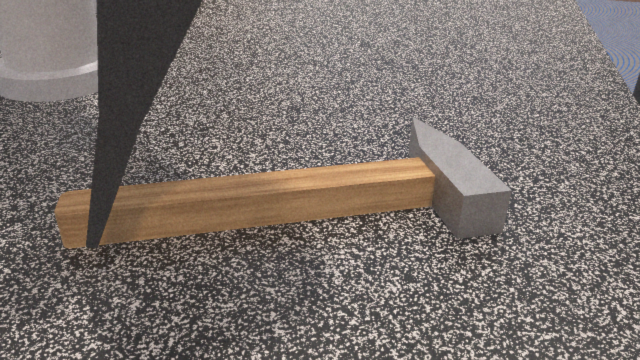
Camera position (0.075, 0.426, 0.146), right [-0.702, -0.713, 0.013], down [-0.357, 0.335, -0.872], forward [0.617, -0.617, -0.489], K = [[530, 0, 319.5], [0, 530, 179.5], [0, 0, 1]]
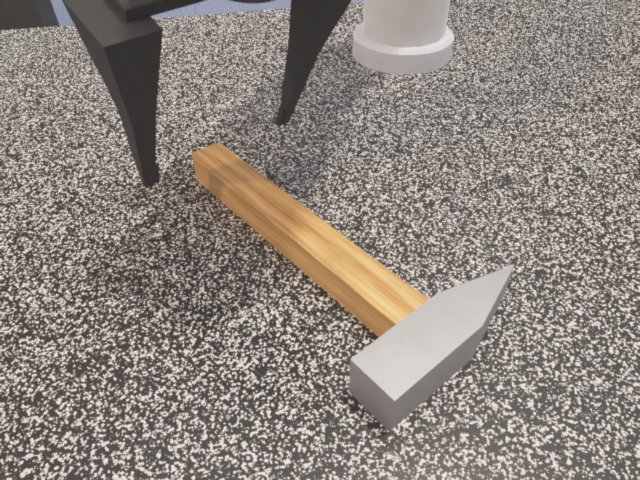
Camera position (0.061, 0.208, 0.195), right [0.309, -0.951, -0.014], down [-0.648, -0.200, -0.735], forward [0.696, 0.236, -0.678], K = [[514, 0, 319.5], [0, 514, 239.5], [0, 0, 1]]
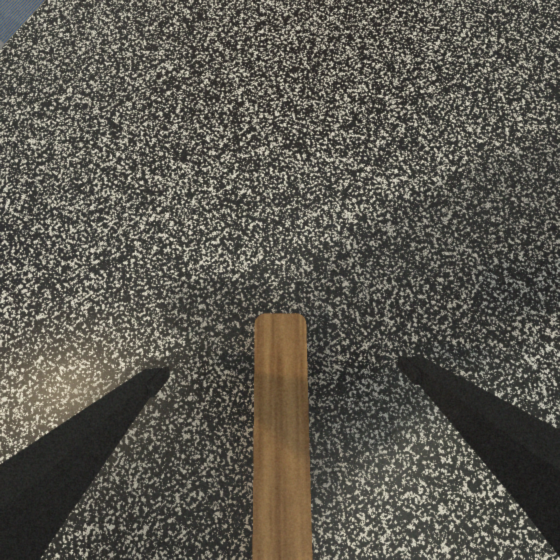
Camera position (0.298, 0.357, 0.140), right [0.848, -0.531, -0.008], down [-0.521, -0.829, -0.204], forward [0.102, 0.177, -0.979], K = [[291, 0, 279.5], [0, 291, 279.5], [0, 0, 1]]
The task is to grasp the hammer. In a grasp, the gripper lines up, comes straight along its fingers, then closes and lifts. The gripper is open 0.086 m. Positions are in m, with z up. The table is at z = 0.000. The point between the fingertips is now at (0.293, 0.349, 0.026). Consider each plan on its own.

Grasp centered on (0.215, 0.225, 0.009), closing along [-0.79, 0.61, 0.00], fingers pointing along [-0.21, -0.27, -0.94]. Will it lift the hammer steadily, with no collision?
Yes

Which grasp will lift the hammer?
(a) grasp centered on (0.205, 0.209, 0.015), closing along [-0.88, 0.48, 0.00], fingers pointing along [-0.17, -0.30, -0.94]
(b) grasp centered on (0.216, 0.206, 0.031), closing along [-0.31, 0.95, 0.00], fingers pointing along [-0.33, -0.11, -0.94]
(a)
